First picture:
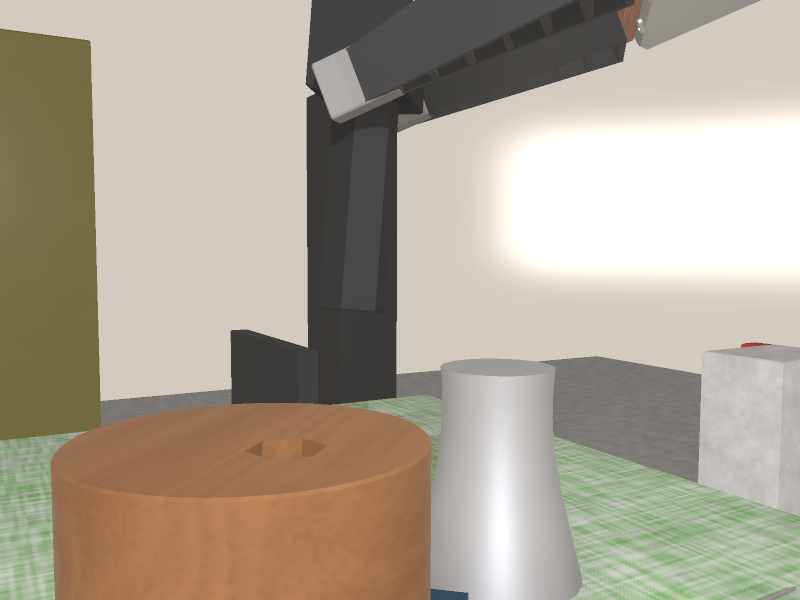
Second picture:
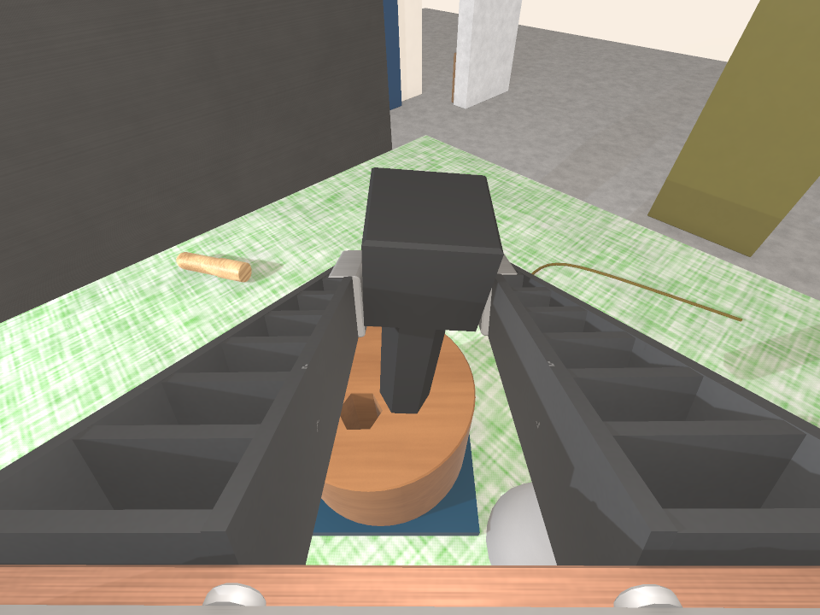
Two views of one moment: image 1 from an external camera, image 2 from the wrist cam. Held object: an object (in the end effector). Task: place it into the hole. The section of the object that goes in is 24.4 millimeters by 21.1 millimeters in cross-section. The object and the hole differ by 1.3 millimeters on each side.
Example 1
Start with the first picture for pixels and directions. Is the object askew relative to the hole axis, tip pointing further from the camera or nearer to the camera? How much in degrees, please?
5 deg nearer
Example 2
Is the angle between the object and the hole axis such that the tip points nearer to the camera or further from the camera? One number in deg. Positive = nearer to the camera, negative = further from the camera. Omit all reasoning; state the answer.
5
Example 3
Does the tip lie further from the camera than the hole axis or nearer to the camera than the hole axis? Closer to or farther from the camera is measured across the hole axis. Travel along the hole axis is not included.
Further
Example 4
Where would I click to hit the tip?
[351, 310]
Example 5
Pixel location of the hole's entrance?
[286, 448]
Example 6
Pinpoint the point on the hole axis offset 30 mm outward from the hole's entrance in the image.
[286, 358]
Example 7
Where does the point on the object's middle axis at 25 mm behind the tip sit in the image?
[356, 241]
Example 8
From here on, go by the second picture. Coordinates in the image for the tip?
[404, 393]
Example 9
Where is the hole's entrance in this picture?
[360, 410]
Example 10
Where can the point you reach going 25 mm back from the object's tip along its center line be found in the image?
[408, 367]
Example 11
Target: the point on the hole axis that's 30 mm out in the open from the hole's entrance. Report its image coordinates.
[353, 385]
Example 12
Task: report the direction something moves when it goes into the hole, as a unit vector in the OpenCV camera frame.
[0.03, 0.66, 0.75]
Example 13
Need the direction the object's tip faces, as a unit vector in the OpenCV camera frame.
[-0.08, 0.62, 0.78]
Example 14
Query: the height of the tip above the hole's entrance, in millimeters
43.9
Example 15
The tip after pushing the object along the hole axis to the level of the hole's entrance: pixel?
[407, 431]
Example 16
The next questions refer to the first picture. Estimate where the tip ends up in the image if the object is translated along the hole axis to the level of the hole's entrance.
[351, 430]
